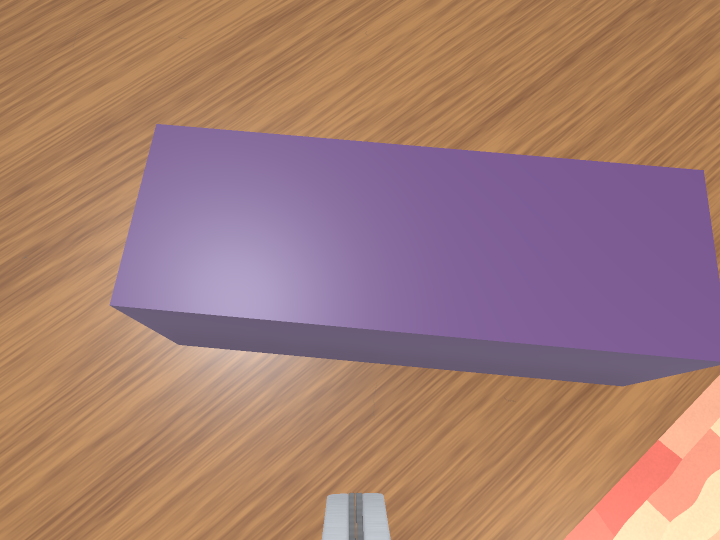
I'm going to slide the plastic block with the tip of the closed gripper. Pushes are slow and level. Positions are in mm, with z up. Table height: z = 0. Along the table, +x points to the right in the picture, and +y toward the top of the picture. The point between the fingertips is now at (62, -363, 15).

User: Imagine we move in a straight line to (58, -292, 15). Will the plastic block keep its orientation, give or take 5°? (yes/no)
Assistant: no
